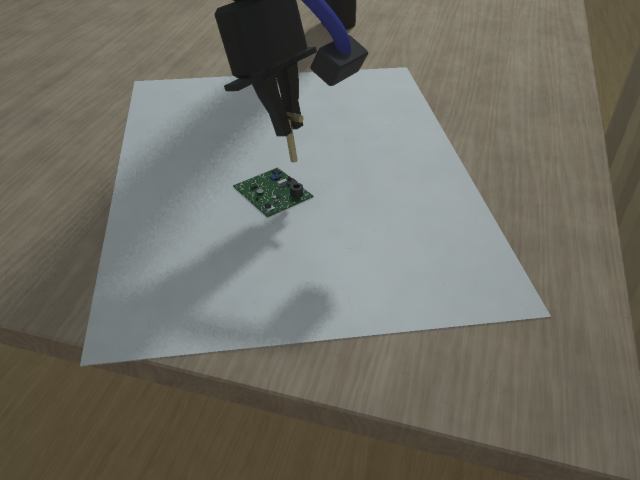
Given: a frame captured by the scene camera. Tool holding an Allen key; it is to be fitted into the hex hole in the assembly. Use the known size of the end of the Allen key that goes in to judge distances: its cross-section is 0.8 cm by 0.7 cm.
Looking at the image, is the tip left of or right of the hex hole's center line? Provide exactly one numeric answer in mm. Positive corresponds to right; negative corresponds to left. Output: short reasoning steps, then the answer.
Tip at (294, 161), hex hole at (296, 186)
Gap along the axis ≈ 31.0 mm
Pushed straight in, it lands at (294, 185)
Its miss has a component of 1.9 px left
Scale that way ≈ 0.92 px/mm
Offset = 1.9 / 0.92 = 2.1 mm
So: -2.1
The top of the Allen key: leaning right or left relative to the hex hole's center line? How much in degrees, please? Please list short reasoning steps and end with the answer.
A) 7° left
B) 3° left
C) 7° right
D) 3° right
Tip at (294, 161)
30 mm back along its center line: (289, 136)
If it were straight, that would be at (293, 136)
The difference has a component of 3.8 px left
At about 0.98 px/mm, that's 3.8 / 0.98 = 3.9 mm
Its top leans asin(3.9 / 30) = 7° that way, so its tip points right
So: A
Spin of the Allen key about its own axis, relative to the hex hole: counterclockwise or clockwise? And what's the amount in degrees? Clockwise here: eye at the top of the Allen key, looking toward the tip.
Can't tell exactly from this view: probably between 28° clockwise and 26° counterclockwise. A closer look or another angle would help.
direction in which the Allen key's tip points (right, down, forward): [0.12, 0.76, 0.63]
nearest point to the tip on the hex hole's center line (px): (296, 162)
